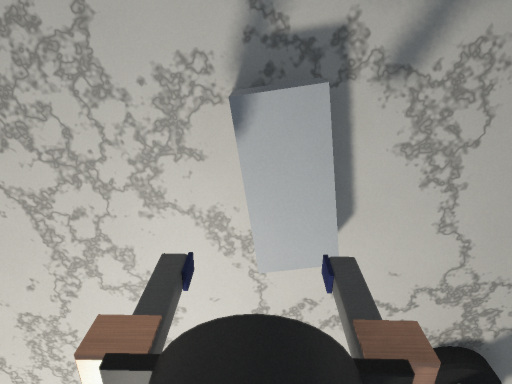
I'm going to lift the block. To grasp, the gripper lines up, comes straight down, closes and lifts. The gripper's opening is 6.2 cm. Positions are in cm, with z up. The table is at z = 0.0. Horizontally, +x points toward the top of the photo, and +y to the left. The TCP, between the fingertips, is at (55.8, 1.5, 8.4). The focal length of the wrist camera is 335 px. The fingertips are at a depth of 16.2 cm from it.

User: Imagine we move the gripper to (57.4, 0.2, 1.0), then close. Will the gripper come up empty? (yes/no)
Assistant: yes

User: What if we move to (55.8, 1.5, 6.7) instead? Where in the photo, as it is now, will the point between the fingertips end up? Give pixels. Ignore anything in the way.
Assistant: (258, 243)

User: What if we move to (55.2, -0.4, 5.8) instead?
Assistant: (292, 243)

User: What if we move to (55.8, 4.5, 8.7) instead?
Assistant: (194, 265)

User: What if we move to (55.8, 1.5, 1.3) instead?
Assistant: (259, 200)
